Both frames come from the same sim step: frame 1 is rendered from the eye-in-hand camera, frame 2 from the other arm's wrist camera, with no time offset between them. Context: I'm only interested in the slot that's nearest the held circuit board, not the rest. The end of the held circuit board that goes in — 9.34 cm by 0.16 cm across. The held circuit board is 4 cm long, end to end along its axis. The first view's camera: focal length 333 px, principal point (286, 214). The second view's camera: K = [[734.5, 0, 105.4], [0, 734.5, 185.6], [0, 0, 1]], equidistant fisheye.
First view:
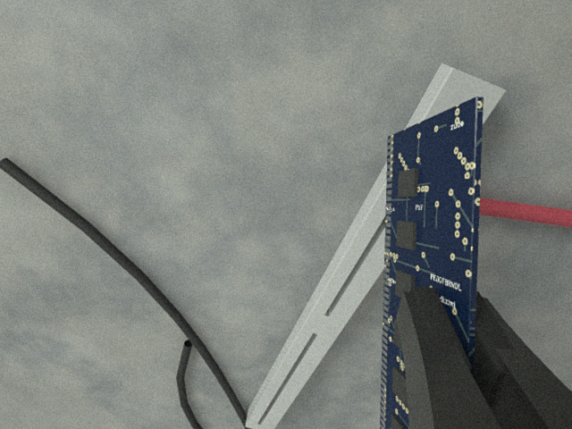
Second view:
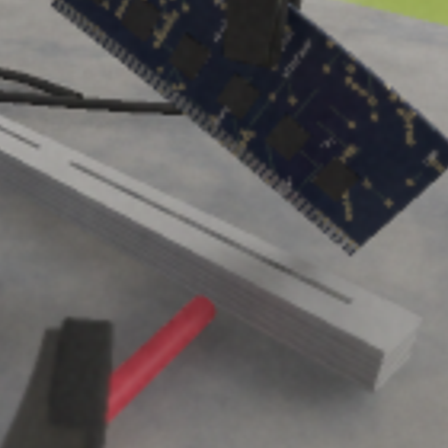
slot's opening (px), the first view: (374, 238)
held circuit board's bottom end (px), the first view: (385, 285)
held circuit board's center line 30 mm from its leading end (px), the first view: (443, 316)
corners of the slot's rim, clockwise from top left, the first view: (439, 127), (446, 130), (330, 314), (325, 312)
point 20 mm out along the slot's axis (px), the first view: (383, 273)
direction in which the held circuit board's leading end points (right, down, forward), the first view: [-0.14, -0.03, 0.99]
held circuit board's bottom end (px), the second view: (200, 125)
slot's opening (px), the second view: (190, 222)
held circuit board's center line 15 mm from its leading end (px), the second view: (230, 82)
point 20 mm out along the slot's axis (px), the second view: (197, 147)
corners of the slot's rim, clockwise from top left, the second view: (69, 164), (75, 162), (347, 297), (342, 301)
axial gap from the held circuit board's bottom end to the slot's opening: 26 mm
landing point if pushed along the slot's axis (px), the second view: (190, 222)
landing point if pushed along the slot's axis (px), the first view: (374, 238)

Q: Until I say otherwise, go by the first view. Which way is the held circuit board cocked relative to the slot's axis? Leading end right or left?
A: left

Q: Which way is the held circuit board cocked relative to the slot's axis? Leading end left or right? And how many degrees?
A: left, 21°

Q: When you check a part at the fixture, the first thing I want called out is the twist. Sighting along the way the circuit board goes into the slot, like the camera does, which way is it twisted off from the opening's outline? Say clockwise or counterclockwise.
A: counterclockwise

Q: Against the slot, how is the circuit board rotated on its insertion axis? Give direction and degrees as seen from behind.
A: Anticlockwise 17°

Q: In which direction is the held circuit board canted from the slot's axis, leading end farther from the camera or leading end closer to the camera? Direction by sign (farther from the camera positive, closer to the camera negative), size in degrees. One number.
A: 25

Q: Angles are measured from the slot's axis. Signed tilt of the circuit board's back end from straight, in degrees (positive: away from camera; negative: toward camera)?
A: -25°

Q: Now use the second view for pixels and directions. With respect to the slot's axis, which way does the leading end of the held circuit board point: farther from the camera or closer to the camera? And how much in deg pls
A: farther, 24°
